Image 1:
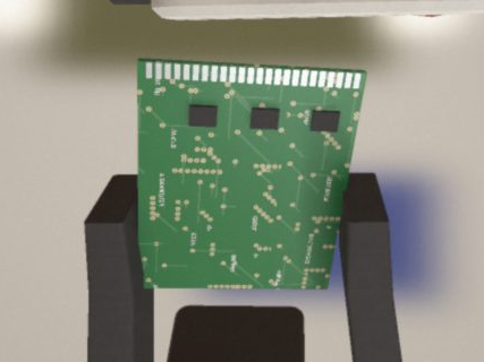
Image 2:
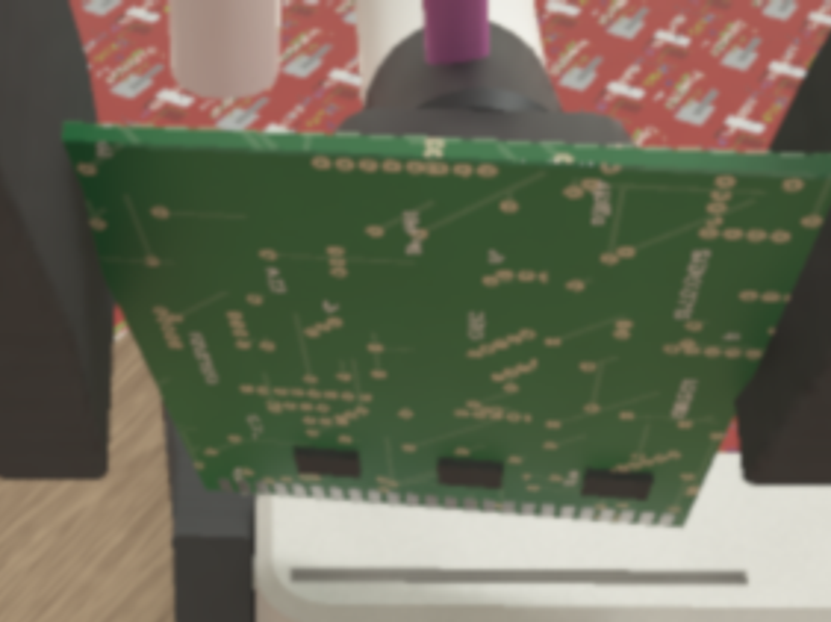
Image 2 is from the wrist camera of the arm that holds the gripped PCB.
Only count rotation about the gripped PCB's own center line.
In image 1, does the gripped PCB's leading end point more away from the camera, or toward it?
Toward
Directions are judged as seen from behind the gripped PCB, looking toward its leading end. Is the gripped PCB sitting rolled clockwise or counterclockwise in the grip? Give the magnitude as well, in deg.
Clockwise, 7.0°
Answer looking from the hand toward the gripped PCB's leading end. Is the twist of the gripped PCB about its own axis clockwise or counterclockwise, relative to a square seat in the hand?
Clockwise
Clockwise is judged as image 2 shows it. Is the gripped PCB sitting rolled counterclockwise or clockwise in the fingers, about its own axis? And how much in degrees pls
Clockwise, 7.0°
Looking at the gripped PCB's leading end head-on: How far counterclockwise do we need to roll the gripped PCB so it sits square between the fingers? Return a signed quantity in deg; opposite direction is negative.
-7.0
